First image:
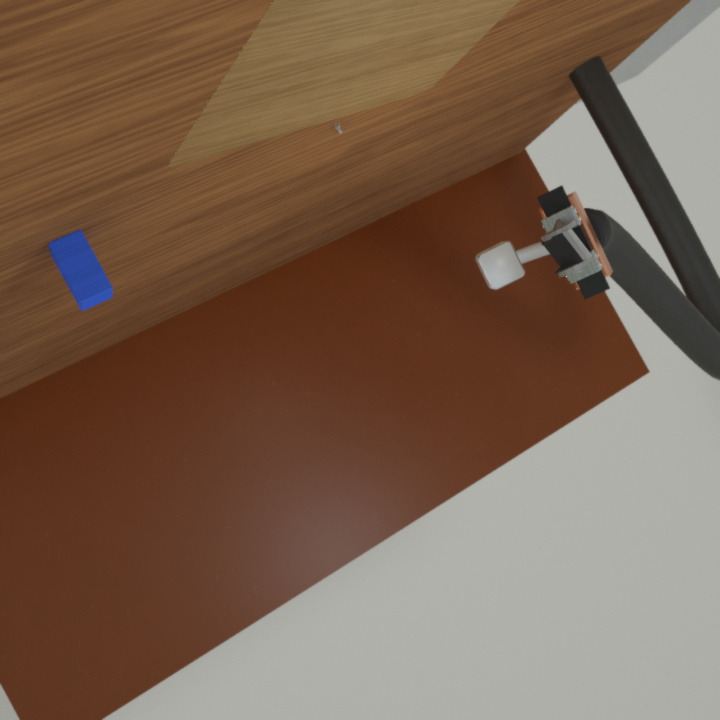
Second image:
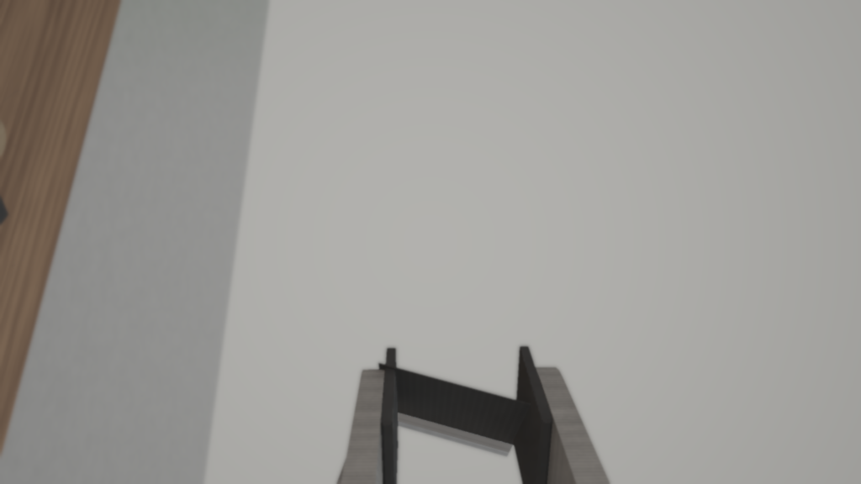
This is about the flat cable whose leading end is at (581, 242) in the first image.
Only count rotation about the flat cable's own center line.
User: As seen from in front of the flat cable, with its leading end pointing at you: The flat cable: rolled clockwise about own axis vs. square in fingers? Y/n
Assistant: no
